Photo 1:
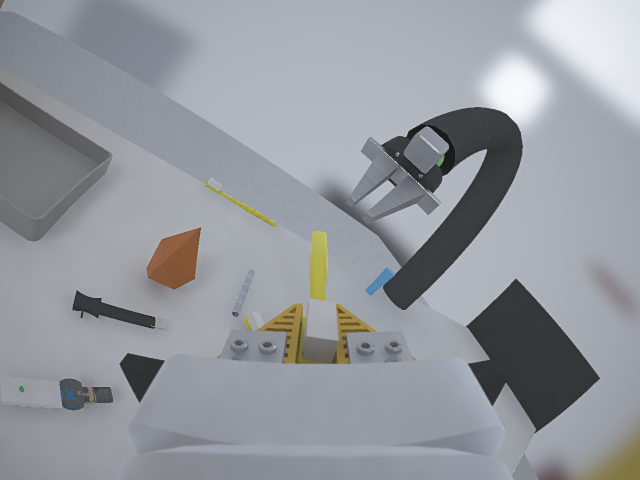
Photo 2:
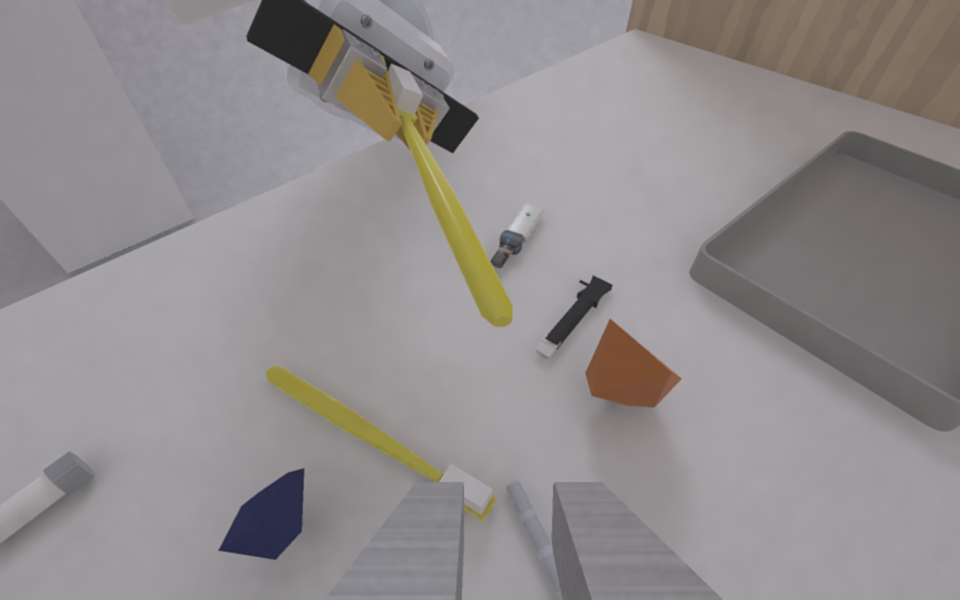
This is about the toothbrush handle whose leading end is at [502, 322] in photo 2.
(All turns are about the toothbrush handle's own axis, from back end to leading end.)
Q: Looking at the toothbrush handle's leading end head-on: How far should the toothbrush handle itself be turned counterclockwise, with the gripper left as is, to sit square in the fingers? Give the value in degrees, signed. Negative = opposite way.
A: -10

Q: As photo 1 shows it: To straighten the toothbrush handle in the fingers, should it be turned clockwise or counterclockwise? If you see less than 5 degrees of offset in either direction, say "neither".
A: Counterclockwise
